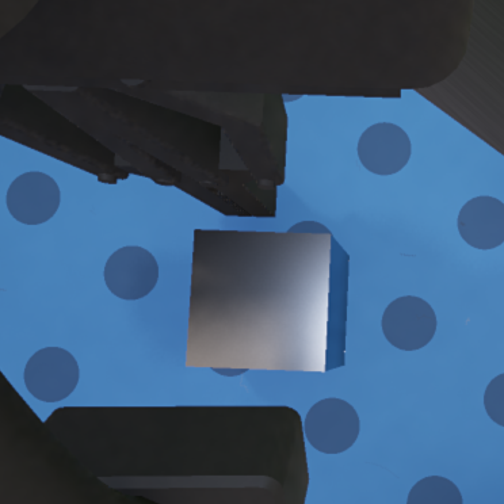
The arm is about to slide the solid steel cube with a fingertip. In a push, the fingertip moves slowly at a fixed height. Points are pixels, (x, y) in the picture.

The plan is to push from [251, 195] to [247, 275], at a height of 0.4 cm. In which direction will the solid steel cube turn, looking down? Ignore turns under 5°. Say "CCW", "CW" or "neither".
CCW
